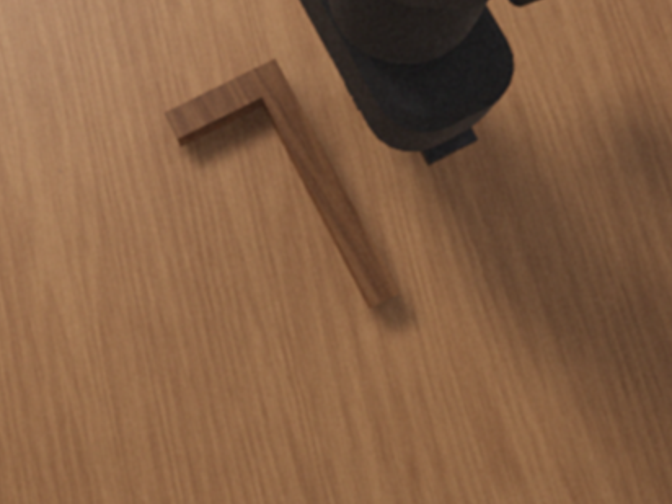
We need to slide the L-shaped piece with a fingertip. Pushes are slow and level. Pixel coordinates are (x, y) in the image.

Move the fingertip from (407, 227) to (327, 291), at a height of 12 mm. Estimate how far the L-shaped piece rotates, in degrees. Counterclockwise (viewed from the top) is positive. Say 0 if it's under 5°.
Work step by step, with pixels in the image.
In the image, it goes mostly left.
The center of mass is at (292, 162).
The push's line passes below the center of mass.
Pushing left, below the center of mass, turns it clockwise.
Answer: -24
